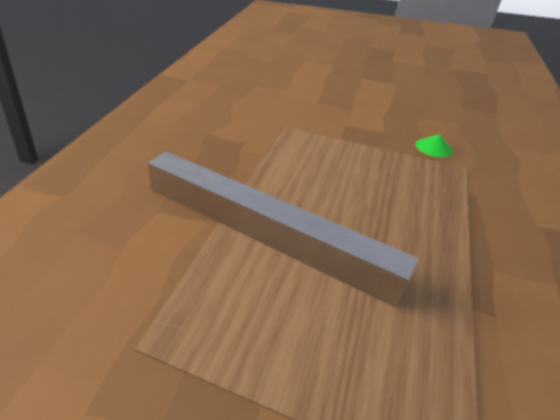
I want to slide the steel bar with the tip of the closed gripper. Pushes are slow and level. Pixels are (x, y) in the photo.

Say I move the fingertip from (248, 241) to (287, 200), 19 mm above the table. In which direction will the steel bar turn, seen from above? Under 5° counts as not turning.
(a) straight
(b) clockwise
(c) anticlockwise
c
